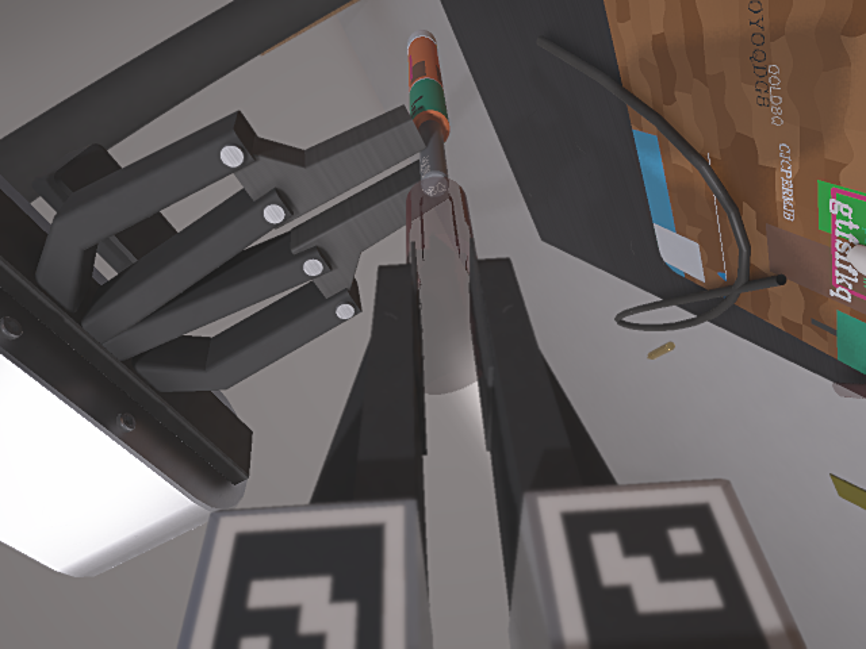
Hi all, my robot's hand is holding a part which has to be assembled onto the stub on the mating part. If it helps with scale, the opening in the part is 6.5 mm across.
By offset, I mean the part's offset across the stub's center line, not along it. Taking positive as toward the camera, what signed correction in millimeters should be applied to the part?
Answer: -2 mm

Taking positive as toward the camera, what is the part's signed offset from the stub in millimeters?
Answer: +2 mm

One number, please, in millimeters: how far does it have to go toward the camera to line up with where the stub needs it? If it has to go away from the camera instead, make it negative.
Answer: -2 mm
